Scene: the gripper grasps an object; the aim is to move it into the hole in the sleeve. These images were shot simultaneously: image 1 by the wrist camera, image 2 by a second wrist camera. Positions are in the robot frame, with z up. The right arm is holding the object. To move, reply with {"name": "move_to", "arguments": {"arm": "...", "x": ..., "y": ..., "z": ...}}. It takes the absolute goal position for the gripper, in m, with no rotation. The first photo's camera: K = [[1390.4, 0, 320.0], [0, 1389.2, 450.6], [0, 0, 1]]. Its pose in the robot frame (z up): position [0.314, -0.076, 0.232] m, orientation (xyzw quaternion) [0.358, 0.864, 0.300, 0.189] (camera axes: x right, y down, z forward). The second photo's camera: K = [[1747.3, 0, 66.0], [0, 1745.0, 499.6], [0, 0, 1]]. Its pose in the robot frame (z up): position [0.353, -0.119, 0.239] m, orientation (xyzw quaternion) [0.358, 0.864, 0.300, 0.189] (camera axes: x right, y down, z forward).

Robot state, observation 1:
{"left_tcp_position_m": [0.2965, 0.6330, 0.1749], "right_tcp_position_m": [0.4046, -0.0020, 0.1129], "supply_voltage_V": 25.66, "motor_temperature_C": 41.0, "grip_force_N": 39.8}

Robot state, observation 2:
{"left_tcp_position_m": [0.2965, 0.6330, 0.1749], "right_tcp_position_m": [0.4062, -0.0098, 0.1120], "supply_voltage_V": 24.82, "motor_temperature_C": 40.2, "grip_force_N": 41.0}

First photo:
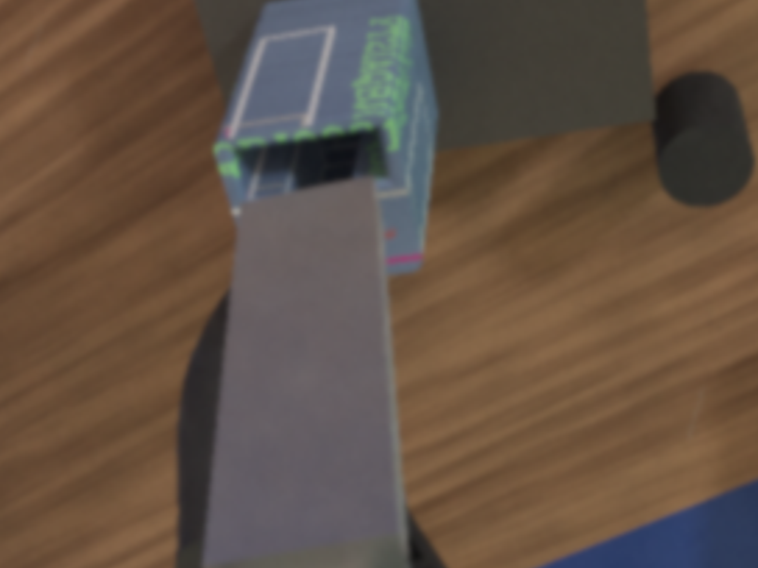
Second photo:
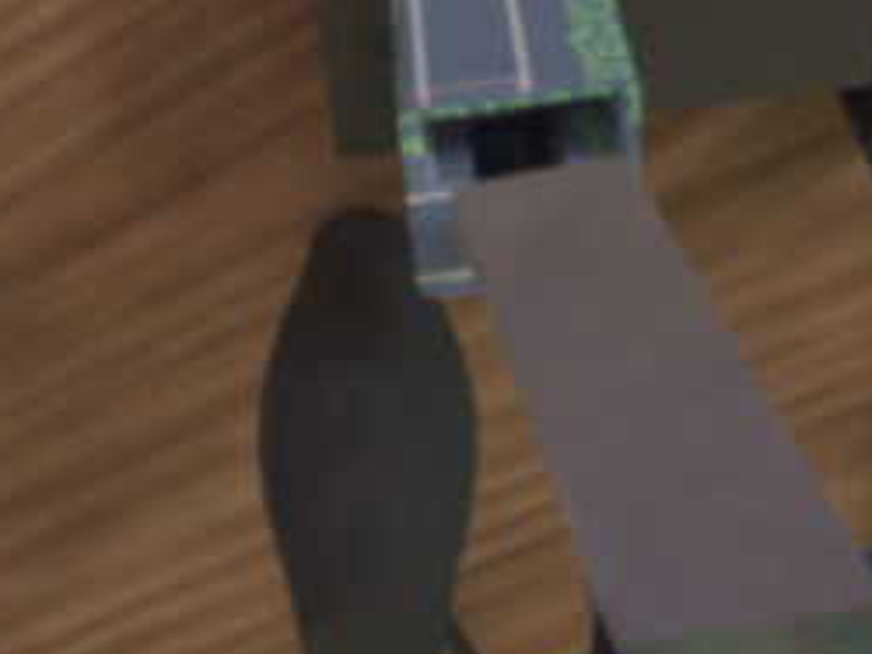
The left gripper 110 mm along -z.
{"name": "move_to", "arguments": {"arm": "left", "x": 0.2965, "y": 0.6330, "z": 0.0649}}
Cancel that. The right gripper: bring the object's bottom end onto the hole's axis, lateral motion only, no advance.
{"name": "move_to", "arguments": {"arm": "right", "x": 0.4069, "y": -0.0112, "z": 0.1120}}
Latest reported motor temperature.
40.2 C
